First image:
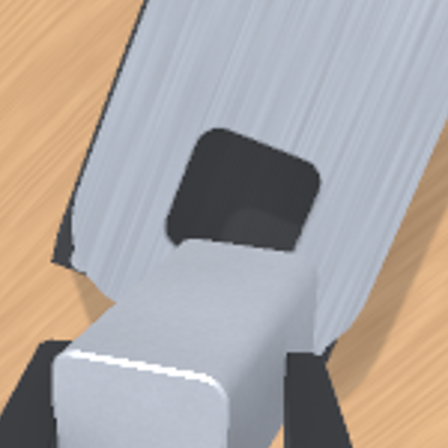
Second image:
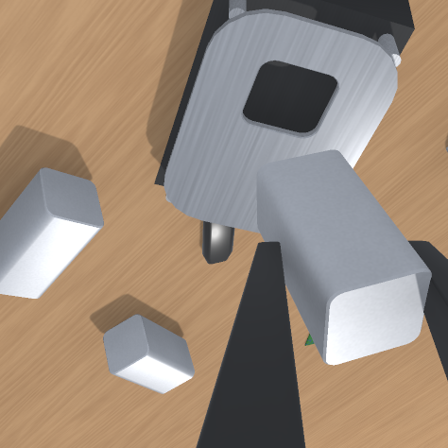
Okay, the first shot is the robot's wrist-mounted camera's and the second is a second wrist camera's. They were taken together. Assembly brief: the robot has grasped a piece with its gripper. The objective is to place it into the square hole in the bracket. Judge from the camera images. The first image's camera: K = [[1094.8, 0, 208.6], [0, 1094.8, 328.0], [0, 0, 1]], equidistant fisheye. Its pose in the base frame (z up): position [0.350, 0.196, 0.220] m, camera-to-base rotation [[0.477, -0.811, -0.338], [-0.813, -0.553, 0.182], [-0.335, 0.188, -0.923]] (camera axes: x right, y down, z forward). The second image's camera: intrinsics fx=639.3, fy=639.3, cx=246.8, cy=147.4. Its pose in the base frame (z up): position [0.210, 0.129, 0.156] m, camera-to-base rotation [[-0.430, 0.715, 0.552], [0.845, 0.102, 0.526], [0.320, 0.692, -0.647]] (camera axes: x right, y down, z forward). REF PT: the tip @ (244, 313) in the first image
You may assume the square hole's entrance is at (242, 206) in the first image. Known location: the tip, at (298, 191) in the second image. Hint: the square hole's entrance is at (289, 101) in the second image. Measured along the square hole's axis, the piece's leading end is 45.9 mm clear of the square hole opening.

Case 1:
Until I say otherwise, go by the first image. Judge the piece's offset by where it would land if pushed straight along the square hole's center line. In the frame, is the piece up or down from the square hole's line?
It's down from the line in the frame.
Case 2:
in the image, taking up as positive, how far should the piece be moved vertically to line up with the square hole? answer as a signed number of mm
+6.3 mm
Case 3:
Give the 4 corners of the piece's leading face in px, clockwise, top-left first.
(180, 238), (316, 258), (307, 388), (177, 364)
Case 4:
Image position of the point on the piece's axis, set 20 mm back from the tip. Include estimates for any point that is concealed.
(199, 369)
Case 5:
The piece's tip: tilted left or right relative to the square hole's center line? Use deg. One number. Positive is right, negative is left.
18
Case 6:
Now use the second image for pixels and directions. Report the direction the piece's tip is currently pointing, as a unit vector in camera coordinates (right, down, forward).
[-0.30, -0.54, 0.78]
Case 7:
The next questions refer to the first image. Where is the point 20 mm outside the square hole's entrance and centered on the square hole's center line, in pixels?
(243, 231)
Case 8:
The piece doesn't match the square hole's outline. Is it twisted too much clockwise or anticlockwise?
anticlockwise
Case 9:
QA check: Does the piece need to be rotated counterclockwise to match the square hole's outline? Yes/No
No
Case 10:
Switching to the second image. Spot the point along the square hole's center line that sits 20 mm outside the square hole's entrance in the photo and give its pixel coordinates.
(293, 143)
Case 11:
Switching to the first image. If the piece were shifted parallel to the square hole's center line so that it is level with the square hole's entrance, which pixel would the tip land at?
(242, 238)
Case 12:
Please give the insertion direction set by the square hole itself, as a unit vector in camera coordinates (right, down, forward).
[0.02, -0.32, 0.95]
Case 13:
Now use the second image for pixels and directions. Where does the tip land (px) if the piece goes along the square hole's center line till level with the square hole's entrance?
(288, 84)
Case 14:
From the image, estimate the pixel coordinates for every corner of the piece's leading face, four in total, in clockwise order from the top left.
(257, 165), (340, 148), (335, 214), (258, 232)
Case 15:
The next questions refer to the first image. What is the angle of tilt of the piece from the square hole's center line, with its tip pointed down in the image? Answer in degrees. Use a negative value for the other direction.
-5
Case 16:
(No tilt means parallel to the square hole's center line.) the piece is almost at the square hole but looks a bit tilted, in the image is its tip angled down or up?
its tip is angled up.
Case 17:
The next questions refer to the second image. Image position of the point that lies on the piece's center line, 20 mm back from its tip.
(331, 244)
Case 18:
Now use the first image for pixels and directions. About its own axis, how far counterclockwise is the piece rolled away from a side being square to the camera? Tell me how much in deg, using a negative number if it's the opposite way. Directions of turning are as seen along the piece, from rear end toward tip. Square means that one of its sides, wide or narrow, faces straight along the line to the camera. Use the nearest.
33
